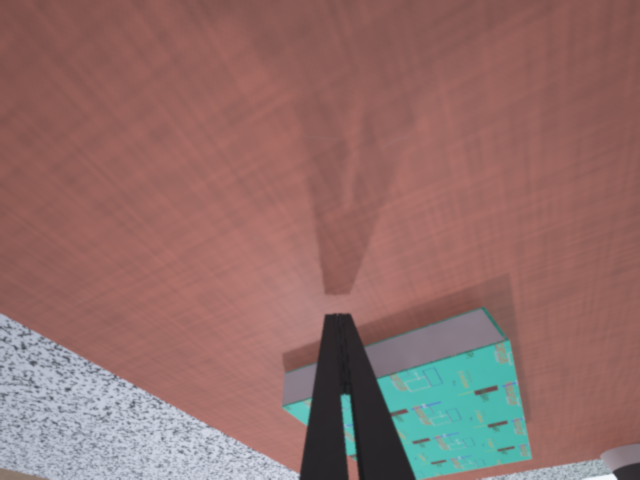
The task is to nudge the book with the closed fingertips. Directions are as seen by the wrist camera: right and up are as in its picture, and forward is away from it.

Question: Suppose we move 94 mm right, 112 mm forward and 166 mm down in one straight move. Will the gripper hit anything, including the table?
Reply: Yes.

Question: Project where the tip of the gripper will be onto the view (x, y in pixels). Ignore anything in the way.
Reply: [423, 449]

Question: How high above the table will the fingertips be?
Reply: 10 mm
